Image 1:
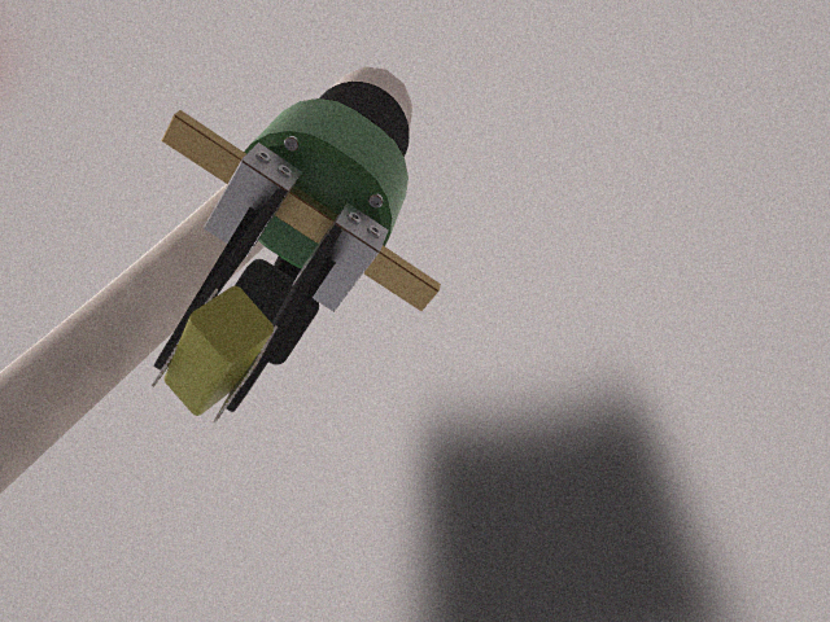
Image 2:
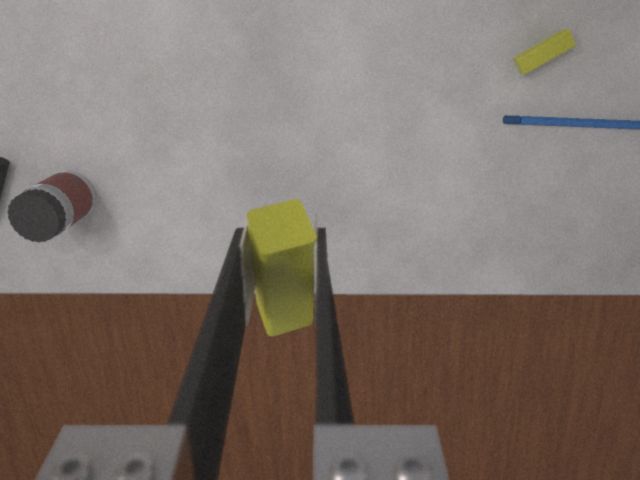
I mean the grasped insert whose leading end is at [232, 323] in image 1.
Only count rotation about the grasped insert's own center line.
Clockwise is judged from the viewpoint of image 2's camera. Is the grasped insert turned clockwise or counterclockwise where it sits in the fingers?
Counterclockwise
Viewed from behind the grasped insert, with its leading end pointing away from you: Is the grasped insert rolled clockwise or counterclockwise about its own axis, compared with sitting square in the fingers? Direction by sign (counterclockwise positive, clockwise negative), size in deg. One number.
20
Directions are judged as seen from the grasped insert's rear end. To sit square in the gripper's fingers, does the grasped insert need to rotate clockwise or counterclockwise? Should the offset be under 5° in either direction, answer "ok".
Clockwise
